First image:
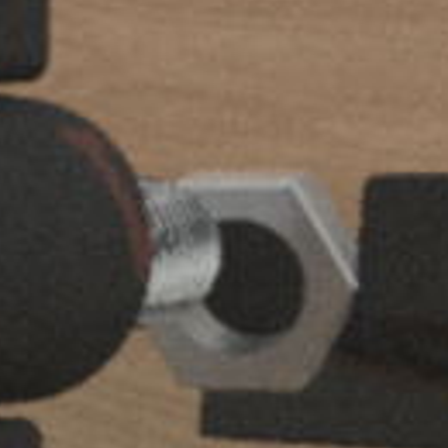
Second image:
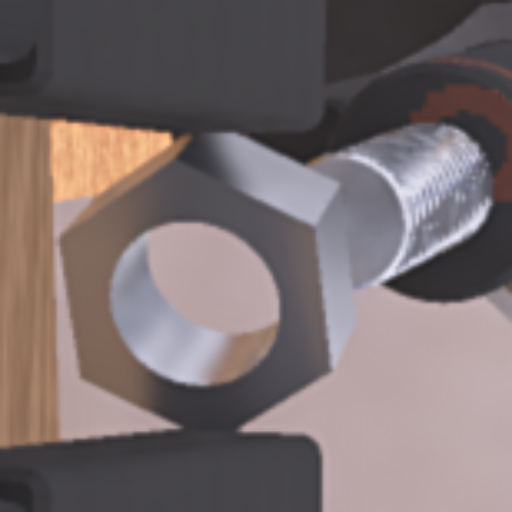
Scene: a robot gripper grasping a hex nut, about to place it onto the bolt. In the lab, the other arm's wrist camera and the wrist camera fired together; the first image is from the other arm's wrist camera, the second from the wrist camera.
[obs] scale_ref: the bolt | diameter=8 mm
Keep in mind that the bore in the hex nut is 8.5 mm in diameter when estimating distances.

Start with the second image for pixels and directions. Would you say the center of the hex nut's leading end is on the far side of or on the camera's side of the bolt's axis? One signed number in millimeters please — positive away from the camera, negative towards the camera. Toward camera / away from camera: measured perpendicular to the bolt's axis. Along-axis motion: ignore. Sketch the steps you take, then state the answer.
The second image: leading end at (227, 256), bolt at (342, 222)
The first image: leading end at (236, 287), bolt at (159, 251)
Let g be the gap along the axis, d the offset away from the second image's camera, and s the offset downward in the second image
s ≈ -0.7 mm
In the second image it looks 6.1 mm out along the axis: 0.36 g + 0.93 d + 0.01 s = 6.1
In the first image it looks 4.7 mm out along the axis: 0.41 g - 0.32 d - 0.86 s = 4.7
Solving: g = 11.6 mm, d = 2.1 mm
So: 2.1
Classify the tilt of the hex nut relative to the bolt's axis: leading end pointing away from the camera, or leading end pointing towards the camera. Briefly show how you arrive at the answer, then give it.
Leading end at (227, 256)
10 mm back along its center line: (177, 329)
If it were straight, that would be at (146, 289)
The difference has a component of 11.7 px towards the camera
At about 19.03 px/mm, that's 11.7 / 19.03 = 0.6 mm
Its back end leans asin(0.6 / 10) = 3° that way, so its leading end points away from the camera
So: away
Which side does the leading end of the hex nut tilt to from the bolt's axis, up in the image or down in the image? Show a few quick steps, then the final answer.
Leading end at (227, 256)
10 mm back along its center line: (177, 329)
If it were straight, that would be at (146, 289)
The difference has a component of 48.7 px down in the image
At about 21.23 px/mm, that's 48.7 / 21.23 = 2.3 mm
Its back end leans asin(2.3 / 10) = 13° that way, so its leading end points up in the image
So: up
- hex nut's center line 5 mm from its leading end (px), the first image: (251, 275)
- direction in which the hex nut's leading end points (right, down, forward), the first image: [-0.29, 0.14, -0.95]
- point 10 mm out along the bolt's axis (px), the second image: (277, 249)
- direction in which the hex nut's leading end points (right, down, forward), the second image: [0.23, -0.36, 0.90]
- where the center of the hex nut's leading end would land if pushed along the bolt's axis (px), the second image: (307, 224)
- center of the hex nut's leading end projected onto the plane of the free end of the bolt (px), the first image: (157, 288)
